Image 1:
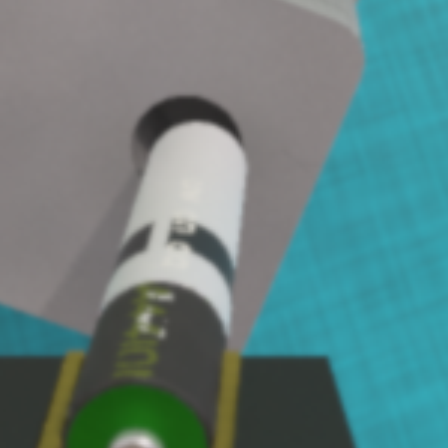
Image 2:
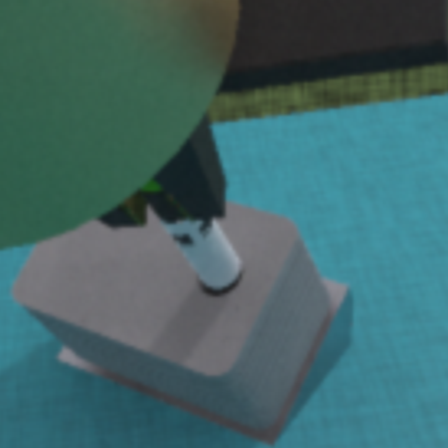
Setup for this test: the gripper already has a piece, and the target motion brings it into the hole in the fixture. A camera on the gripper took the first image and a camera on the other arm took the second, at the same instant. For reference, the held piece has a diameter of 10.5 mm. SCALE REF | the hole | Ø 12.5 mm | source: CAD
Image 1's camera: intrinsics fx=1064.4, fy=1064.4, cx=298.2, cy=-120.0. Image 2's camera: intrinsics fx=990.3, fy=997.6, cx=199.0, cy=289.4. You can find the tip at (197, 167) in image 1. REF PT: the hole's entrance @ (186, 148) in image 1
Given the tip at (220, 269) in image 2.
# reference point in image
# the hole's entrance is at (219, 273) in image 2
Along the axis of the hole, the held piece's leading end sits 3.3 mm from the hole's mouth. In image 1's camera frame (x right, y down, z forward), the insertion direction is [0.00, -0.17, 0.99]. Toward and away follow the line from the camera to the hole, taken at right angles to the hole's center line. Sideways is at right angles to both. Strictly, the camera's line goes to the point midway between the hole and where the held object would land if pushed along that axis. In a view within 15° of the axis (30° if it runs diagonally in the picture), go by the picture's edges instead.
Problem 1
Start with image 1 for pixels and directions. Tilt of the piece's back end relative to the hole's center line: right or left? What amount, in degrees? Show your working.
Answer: Tip at (197, 167)
30 mm back along its center line: (163, 329)
If it were straight, that would be at (163, 329)
The difference has a component of 0.0 px right
At about 12.44 px/mm, that's 0.0 / 12.44 = 0.0 mm
Its back end leans asin(0.0 / 30) = 0° that way
Answer: 0°

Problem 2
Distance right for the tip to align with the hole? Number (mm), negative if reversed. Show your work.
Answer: Tip at (197, 167), hole at (186, 148)
Gap along the axis ≈ 3.3 mm
Pushed straight in, it lands at (200, 154)
Its miss has a component of 14.7 px right
Scale that way ≈ 9.0 px/mm
Offset = 14.7 / 9.0 = 1.6 mm
Answer: -1.6
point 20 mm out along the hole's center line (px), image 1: (164, 238)
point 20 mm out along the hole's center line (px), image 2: (192, 234)
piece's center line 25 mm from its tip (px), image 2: (186, 218)
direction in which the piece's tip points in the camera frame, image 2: [0.33, 0.45, 0.83]
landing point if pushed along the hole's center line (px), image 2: (224, 275)

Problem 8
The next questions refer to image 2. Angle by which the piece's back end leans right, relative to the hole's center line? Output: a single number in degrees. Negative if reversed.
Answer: 0

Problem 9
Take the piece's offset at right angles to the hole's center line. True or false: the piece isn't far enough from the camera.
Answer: True
